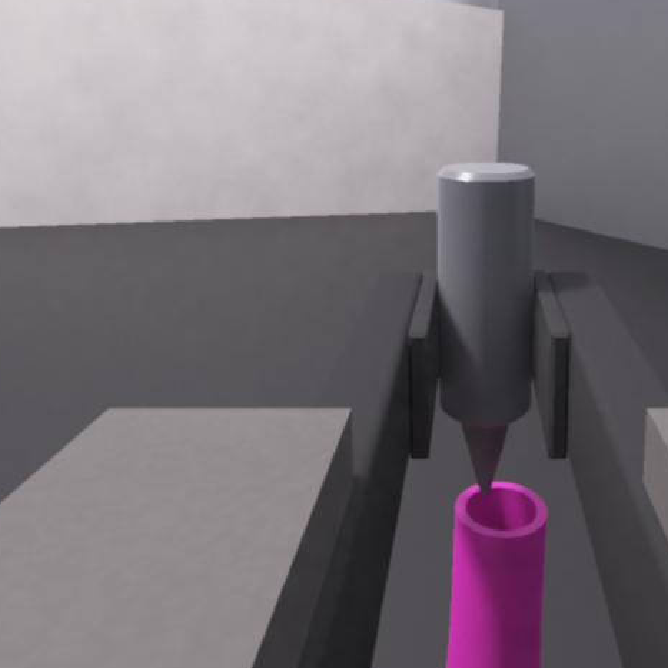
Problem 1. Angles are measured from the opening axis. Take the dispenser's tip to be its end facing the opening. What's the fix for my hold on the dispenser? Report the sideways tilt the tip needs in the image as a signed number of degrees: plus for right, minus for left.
-2.1°
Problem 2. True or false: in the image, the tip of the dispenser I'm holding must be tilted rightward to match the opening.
False
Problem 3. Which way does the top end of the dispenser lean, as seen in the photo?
Left
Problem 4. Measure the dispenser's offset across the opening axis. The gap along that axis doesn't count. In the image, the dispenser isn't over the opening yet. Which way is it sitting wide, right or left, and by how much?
Left, 3 mm
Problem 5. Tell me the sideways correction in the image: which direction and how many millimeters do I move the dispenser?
Right, 3 mm
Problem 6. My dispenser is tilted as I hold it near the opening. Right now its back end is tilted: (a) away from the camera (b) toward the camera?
b
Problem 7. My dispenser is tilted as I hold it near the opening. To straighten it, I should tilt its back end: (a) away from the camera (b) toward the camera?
a
